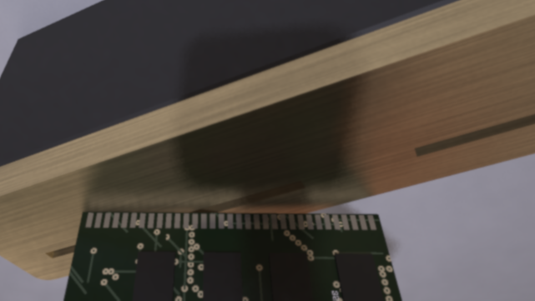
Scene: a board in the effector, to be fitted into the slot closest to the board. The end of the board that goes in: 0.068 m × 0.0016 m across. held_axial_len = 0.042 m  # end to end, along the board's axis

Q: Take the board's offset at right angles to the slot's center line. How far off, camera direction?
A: 5 mm too close to the camera.
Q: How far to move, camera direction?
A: 5 mm away from the camera.
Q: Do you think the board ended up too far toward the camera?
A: Yes
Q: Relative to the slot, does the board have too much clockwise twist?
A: Yes.
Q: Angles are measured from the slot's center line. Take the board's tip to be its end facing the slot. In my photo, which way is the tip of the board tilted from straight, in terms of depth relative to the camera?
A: Toward the camera
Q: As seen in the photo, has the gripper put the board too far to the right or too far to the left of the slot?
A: It has put it too far to the right.
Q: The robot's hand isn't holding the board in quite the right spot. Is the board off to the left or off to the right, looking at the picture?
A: It's off to the right.
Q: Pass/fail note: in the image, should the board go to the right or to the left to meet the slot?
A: To the left
